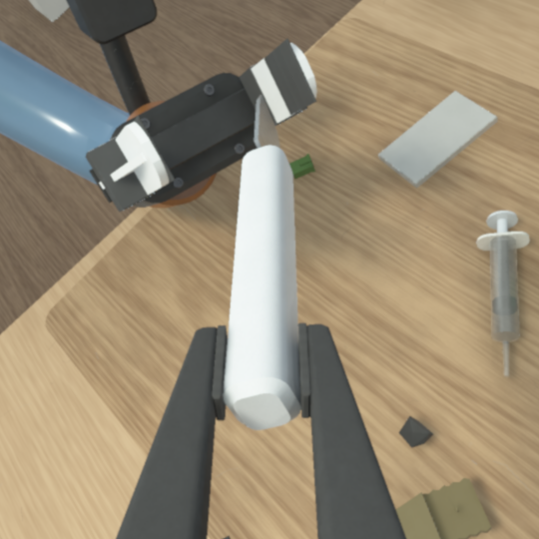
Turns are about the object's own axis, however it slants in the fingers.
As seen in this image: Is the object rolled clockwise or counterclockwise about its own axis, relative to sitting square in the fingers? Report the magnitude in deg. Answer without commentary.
Counterclockwise, 19.8 degrees
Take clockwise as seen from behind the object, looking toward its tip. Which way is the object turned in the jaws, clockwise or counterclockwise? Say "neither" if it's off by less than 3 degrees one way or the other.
Counterclockwise
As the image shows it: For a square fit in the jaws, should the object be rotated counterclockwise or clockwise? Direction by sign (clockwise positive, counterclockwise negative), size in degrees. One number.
+19.8
